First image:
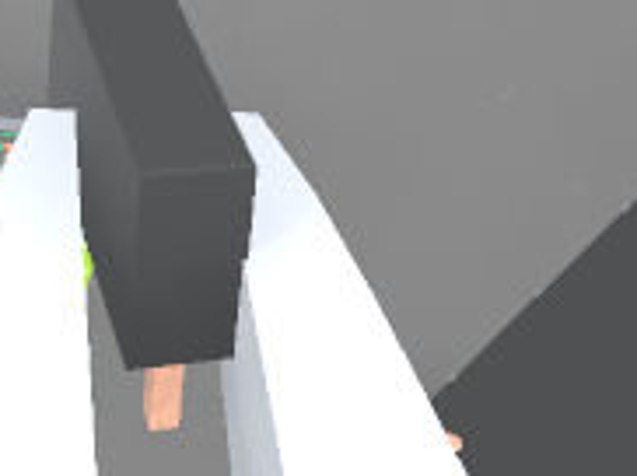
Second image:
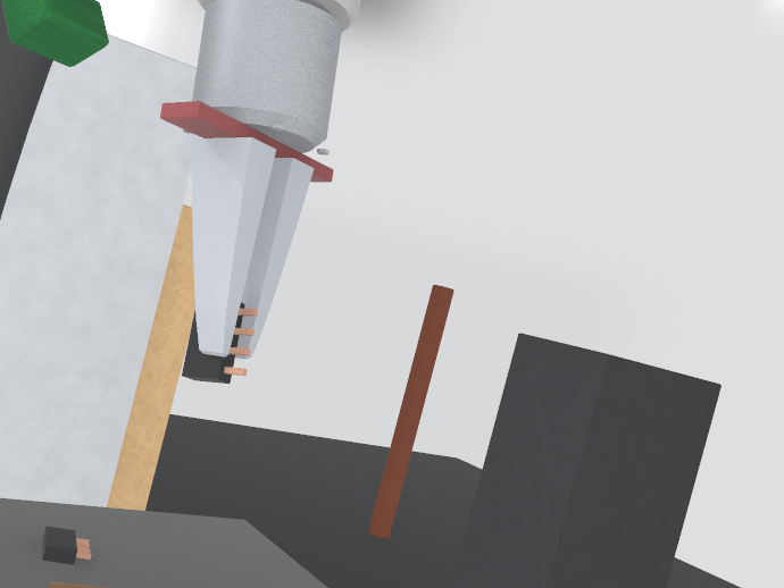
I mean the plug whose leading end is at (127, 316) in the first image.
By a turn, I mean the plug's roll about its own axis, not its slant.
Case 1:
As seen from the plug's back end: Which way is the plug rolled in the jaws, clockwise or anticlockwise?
Anticlockwise
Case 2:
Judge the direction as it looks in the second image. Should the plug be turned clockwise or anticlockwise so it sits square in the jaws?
Anticlockwise
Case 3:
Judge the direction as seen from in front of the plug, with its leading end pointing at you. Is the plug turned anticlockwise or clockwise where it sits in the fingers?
Clockwise
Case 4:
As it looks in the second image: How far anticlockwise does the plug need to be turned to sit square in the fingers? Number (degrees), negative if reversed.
10
